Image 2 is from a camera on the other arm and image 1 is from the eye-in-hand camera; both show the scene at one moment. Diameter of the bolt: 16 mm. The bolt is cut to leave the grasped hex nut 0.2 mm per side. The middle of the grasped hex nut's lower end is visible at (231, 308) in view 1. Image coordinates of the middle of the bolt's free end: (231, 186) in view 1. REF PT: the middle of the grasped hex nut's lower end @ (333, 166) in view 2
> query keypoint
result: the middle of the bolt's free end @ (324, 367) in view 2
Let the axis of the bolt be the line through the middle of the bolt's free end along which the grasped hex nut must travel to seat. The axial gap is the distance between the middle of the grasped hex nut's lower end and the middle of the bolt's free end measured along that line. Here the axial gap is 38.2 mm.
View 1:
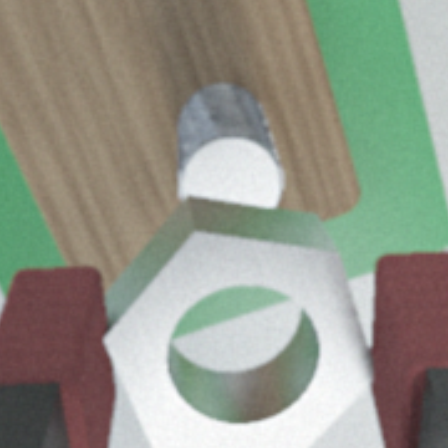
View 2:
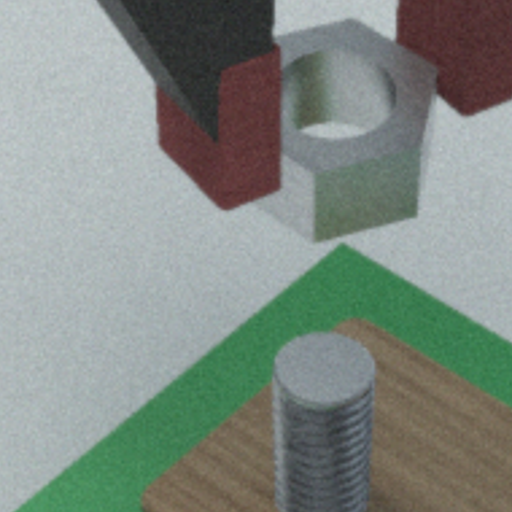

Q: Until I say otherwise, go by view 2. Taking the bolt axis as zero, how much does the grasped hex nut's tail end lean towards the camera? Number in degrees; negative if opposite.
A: +4

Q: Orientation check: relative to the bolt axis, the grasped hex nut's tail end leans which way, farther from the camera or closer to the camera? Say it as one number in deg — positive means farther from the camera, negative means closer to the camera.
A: -4

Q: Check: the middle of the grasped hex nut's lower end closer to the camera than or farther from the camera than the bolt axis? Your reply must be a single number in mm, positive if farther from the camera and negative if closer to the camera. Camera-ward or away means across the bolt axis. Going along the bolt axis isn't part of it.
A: +2

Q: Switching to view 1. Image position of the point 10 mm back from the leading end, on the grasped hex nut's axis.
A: (240, 343)

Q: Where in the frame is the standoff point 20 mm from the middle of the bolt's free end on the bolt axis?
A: (239, 237)

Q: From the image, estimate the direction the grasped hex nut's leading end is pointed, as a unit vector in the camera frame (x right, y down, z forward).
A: [-0.09, -0.46, 0.88]

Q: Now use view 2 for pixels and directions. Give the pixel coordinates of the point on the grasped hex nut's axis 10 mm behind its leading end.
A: (334, 113)

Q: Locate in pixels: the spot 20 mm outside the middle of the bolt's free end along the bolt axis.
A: (325, 272)

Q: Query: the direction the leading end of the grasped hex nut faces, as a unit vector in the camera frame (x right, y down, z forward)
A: [-0.02, 0.56, 0.83]

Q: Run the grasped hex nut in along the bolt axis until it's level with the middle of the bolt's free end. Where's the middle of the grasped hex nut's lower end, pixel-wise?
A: (329, 356)

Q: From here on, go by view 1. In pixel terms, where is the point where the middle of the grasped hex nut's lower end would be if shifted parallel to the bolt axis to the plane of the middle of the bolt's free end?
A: (218, 196)

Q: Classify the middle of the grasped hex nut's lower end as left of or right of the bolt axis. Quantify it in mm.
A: Left, 2 mm

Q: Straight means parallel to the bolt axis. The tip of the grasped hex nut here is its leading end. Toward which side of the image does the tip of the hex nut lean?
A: Left

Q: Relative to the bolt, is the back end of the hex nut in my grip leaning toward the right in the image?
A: Yes
